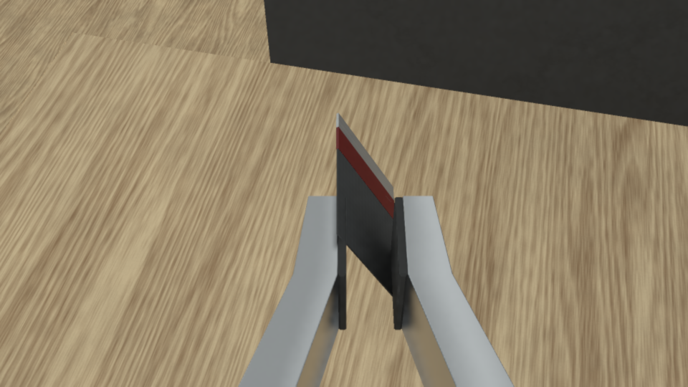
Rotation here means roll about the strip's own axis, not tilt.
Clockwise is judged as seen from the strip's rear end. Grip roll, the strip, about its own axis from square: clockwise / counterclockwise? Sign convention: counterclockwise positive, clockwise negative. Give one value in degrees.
28

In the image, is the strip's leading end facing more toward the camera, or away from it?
away

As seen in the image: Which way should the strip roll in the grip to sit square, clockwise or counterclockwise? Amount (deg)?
clockwise, 28°
